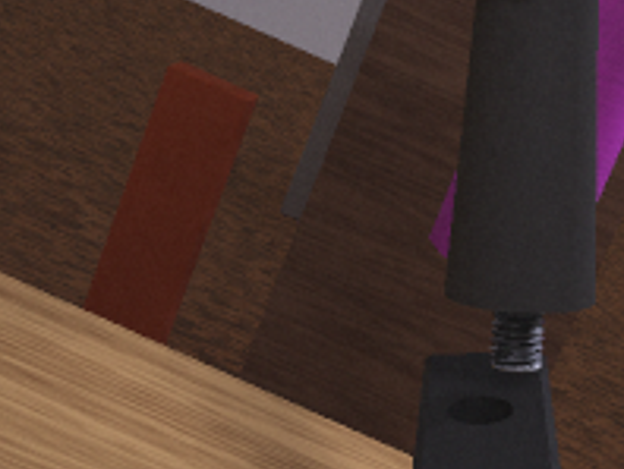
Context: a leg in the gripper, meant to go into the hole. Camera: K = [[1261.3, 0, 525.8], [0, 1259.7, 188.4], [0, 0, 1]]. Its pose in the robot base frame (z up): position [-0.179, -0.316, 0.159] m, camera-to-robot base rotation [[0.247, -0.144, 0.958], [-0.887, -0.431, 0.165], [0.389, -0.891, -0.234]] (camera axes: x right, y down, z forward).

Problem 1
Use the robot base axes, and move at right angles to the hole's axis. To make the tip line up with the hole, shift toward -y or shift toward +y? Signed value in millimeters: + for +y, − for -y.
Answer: +2.0
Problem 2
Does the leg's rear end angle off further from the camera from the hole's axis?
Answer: Yes
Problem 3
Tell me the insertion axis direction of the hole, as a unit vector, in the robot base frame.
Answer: [0.11, -0.38, -0.92]
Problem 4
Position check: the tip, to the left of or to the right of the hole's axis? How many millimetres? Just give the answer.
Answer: Right, 5.2 mm
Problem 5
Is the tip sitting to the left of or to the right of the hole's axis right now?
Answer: Right
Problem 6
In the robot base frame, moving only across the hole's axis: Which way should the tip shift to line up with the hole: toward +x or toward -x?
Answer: -x
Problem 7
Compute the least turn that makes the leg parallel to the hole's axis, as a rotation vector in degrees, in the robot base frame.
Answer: [-2, -8, 3]
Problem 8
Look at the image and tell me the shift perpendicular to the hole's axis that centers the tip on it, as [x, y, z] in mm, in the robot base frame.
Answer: [-9.8, 2.0, -2.0]
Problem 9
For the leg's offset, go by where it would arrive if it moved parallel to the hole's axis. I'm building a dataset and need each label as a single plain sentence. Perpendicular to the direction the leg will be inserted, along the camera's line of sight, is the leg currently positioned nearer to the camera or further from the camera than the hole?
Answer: It is positioned further from the camera.
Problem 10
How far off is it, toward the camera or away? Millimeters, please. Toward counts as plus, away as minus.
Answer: -8.8 mm
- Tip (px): [515, 366]
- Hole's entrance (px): [480, 410]
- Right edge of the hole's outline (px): [513, 409]
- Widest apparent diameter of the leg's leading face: 51 px
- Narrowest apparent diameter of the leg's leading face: 13 px
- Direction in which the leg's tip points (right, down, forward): [-0.06, 0.99, 0.12]
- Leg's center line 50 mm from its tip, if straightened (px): [511, 32]
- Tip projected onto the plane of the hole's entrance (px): [515, 384]
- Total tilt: 9°
